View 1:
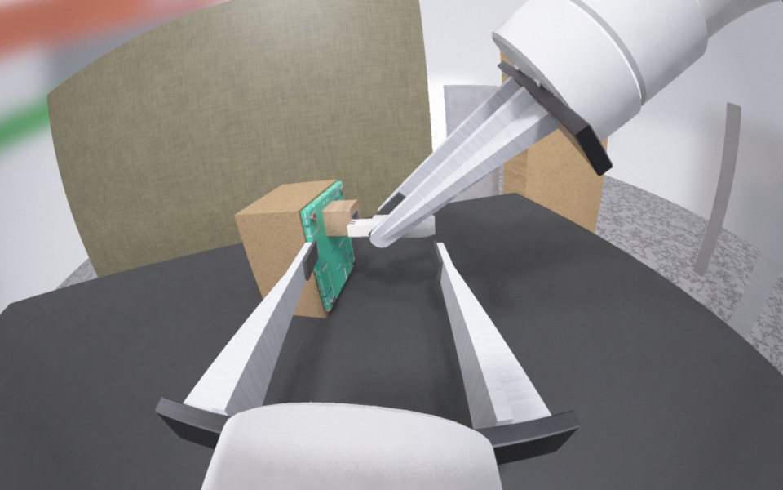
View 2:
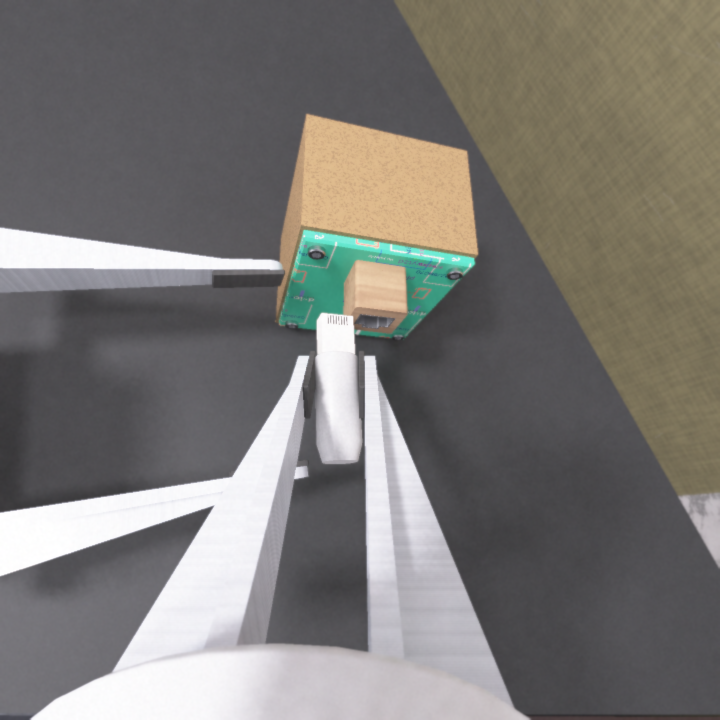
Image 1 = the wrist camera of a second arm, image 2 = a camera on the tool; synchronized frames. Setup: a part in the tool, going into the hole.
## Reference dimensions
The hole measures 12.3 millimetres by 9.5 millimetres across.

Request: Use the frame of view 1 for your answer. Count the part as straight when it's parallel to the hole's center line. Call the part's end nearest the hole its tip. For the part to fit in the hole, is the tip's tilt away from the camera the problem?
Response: No
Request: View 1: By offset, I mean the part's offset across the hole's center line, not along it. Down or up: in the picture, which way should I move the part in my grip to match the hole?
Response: up
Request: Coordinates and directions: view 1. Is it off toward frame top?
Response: No
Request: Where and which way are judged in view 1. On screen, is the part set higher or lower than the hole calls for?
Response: lower
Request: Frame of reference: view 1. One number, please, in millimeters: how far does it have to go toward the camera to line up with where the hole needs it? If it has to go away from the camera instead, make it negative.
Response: -13.5 mm
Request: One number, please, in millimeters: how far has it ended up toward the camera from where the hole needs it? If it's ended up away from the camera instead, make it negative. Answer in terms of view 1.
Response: +13.5 mm
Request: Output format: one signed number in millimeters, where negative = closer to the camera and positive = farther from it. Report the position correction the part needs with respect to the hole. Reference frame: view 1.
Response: 13.5
